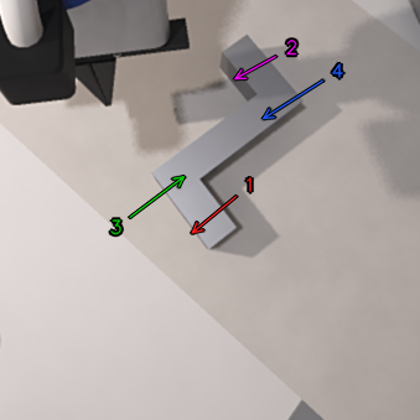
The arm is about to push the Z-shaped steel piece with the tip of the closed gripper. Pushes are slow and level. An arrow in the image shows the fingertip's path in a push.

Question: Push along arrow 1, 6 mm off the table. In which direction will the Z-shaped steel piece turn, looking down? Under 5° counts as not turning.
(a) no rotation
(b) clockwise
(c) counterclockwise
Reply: b
